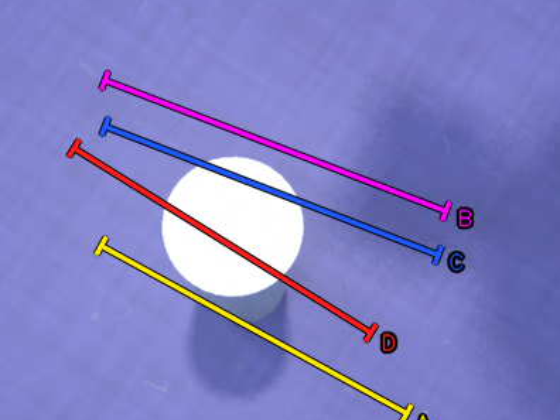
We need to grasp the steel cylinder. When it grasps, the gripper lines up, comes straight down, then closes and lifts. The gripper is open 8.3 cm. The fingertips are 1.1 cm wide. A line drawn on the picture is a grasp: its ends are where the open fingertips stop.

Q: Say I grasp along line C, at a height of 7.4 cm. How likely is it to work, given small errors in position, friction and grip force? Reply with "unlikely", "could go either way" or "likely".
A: unlikely
